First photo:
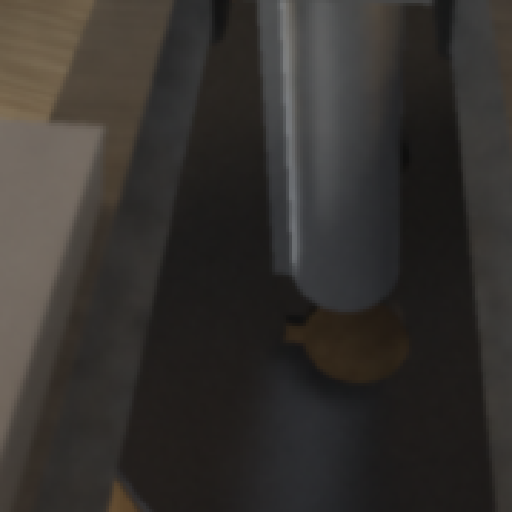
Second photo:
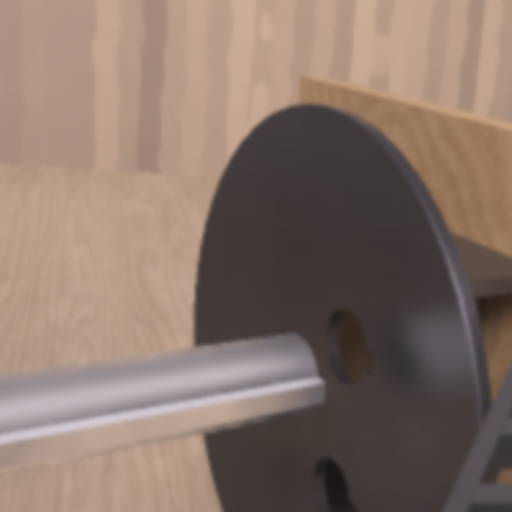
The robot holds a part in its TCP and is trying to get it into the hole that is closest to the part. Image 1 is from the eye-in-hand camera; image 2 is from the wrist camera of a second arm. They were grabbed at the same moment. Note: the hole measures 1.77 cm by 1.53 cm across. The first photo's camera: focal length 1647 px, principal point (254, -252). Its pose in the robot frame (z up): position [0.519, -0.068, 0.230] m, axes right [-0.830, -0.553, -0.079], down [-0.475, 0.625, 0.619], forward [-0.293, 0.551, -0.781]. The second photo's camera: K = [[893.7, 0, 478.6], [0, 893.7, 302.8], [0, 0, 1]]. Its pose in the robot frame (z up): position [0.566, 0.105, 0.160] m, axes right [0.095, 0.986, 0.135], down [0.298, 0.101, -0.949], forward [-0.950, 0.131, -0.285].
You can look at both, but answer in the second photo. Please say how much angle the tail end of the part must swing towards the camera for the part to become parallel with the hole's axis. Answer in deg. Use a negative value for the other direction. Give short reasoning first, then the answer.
Tip at (296, 373)
30 mm back along its center line: (136, 401)
If it were straight, that would be at (132, 396)
The difference has a component of 2.5 px closer to the camera
At about 1.95 px/mm, that's 2.5 / 1.95 = 1.3 mm
Its tail end leans asin(1.3 / 30) = 2° that way, so its tip points farther from the camera
Final answer: -2
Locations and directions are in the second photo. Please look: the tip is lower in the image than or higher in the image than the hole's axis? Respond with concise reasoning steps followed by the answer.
Tip at (296, 373), hole at (345, 346)
Gap along the axis ≈ 11.4 mm
Pushed straight in, it lands at (349, 365)
Its miss has a component of 19.7 px down in the image
Scale that way ≈ 5.14 px/mm
Offset = 19.7 / 5.14 = 3.8 mm
Final answer: Lower
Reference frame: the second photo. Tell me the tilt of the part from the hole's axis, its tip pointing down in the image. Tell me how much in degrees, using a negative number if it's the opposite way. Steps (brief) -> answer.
Tip at (296, 373)
30 mm back along its center line: (136, 401)
If it were straight, that would be at (132, 396)
The difference has a component of 5.2 px down in the image
At about 6.08 px/mm, that's 5.2 / 6.08 = 0.9 mm
Its tail end leans asin(0.9 / 30) = 2° that way, so its tip points up in the image
Final answer: -2
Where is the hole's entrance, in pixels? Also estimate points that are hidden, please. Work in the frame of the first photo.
(356, 333)
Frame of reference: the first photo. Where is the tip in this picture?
(345, 264)
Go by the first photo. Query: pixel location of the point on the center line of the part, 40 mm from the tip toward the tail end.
(343, 70)
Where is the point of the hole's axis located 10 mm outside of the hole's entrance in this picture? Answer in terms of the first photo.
(360, 292)
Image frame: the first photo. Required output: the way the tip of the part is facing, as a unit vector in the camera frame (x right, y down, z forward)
[0.04, 0.79, 0.61]
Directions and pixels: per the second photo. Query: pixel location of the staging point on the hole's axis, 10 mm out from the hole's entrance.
(299, 352)
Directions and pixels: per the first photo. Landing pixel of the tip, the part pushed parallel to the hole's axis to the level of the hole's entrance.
(341, 311)
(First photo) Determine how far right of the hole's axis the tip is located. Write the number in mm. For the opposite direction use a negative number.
-2.3
